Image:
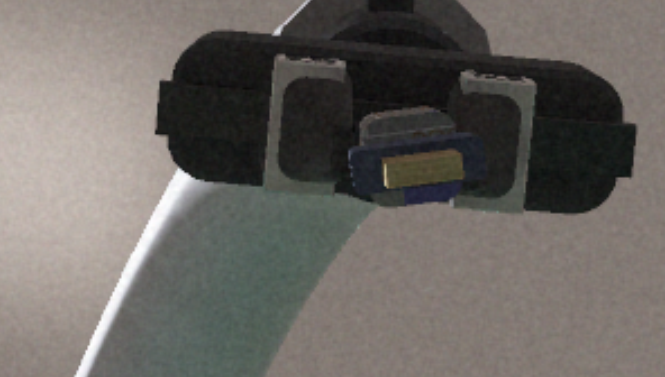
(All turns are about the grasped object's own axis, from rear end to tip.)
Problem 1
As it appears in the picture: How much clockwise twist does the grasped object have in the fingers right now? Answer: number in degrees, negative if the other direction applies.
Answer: -13

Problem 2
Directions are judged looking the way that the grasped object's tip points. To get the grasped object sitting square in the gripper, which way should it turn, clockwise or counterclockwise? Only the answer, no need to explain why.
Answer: Counterclockwise

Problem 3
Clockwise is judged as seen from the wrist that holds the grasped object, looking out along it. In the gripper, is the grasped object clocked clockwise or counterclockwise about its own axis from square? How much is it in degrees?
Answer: Clockwise, 13°

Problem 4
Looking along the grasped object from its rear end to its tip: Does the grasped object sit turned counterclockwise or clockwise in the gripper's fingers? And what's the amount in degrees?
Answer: Clockwise, 13°
